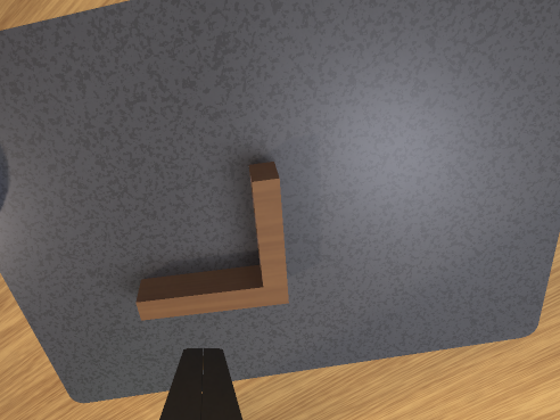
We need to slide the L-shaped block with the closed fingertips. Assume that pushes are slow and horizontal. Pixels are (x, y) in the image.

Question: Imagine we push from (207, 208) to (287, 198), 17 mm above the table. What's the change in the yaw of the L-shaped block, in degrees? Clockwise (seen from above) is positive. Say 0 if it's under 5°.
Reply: 21

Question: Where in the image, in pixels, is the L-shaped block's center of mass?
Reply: (235, 264)

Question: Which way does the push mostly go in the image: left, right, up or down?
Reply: right
